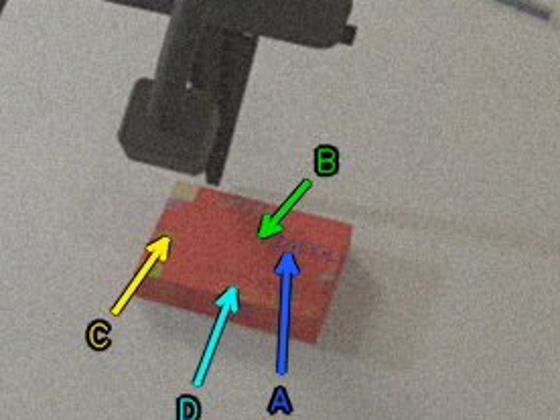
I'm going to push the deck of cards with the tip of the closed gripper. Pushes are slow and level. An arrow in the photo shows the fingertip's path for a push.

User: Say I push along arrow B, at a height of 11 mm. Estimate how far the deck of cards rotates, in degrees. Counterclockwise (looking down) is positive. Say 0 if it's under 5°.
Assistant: 0
